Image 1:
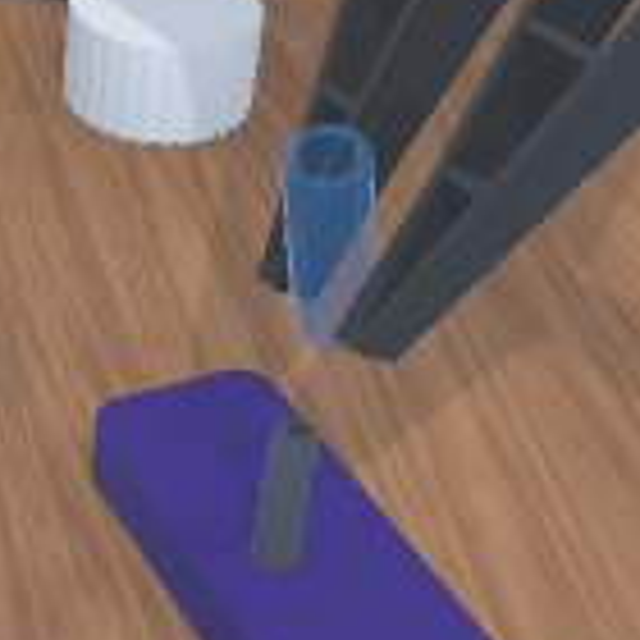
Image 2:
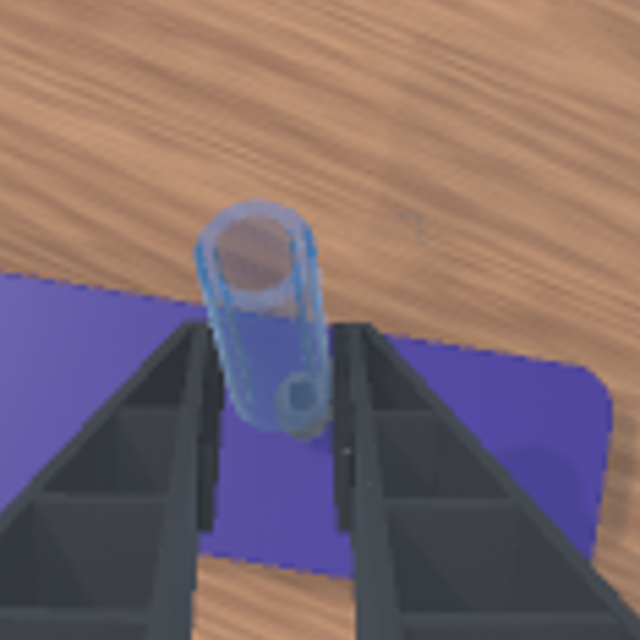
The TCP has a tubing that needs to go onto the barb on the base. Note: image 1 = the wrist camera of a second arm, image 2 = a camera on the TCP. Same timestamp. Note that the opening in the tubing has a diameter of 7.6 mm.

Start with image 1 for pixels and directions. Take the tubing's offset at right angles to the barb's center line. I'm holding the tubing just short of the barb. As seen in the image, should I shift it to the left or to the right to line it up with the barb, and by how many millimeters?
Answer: To the left, 2 mm
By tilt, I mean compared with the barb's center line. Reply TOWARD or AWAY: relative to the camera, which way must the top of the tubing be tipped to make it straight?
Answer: AWAY
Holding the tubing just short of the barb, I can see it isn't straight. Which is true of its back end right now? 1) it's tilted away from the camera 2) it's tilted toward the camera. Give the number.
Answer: 2
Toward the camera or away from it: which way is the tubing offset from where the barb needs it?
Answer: Toward
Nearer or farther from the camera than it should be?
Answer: nearer
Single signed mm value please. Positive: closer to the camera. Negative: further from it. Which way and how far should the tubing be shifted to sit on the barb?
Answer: -1
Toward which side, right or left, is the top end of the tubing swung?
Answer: left
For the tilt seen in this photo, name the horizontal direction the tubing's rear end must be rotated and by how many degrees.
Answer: Right, 8.8°
